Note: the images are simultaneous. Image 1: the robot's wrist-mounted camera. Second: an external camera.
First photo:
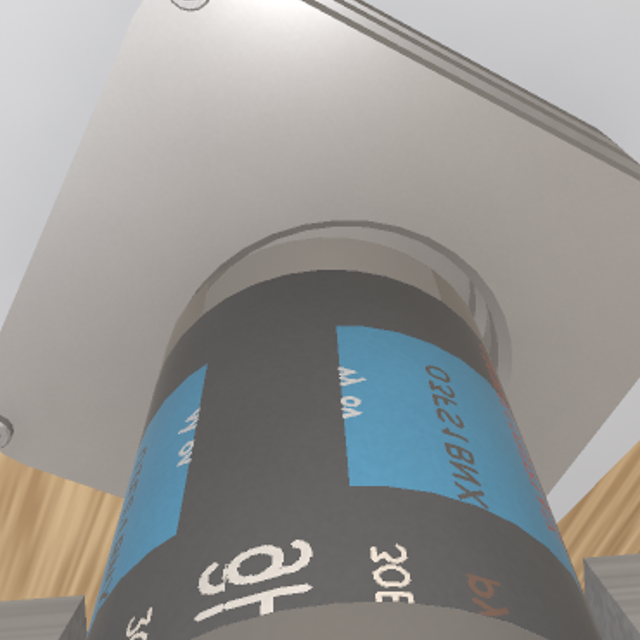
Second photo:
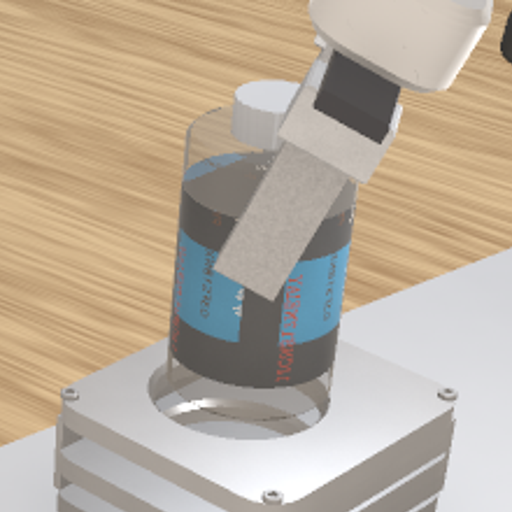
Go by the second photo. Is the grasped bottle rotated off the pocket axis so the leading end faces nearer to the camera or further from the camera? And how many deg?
0 degrees
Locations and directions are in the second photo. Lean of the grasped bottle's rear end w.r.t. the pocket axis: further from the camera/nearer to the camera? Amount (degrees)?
0 degrees
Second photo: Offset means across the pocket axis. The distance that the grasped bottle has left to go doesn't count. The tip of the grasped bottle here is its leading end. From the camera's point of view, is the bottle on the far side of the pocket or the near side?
The far side
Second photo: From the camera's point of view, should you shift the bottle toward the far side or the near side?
The near side
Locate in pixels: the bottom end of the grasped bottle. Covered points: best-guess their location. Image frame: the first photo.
(326, 376)
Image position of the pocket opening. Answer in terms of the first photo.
(342, 376)
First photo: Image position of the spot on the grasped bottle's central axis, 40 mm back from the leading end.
(336, 559)
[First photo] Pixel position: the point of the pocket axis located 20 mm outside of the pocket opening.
(350, 452)
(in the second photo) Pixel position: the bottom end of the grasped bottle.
(247, 382)
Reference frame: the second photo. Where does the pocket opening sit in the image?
(238, 392)
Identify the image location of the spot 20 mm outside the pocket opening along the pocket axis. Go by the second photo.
(244, 339)
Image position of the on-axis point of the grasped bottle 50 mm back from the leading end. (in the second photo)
(263, 244)
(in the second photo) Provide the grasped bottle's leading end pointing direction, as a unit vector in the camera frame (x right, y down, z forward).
[-0.04, 0.83, 0.56]
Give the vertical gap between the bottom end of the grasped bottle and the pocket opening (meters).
0.0029 m
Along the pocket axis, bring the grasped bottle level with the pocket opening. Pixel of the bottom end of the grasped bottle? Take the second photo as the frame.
(247, 389)
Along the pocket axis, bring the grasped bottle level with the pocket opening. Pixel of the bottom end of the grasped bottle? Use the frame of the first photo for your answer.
(325, 367)
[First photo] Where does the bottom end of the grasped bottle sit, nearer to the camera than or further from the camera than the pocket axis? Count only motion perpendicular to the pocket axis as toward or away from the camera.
Nearer
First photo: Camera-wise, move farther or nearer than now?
Farther
